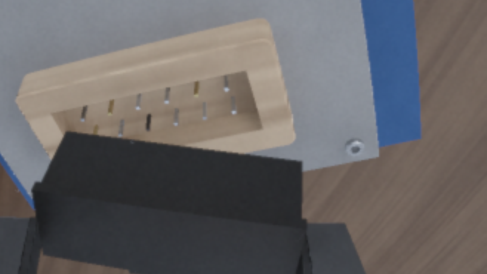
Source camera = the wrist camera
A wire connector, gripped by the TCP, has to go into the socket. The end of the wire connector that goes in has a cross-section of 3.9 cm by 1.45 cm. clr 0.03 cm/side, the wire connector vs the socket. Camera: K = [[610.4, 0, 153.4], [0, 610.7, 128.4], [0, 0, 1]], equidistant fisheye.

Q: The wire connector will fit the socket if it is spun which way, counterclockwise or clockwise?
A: counterclockwise
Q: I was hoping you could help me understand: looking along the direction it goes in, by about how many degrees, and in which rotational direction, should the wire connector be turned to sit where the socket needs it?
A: 18° counterclockwise
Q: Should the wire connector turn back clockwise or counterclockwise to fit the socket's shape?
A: counterclockwise
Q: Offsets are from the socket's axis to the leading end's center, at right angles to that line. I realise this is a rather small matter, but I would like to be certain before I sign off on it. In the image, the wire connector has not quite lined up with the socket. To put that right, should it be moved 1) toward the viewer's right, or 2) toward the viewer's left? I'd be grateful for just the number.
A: 2
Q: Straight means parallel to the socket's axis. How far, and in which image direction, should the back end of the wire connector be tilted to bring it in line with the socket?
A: 8° to the right
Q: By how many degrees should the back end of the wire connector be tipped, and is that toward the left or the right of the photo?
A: 8°, toward the right.
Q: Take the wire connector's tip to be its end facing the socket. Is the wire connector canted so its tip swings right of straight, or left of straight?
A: Right
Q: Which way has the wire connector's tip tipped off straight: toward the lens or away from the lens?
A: Away from the lens, by 5°.
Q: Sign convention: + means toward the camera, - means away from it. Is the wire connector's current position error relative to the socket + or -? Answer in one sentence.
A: The error is +.
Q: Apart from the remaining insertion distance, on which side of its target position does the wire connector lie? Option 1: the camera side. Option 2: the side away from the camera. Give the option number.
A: 1
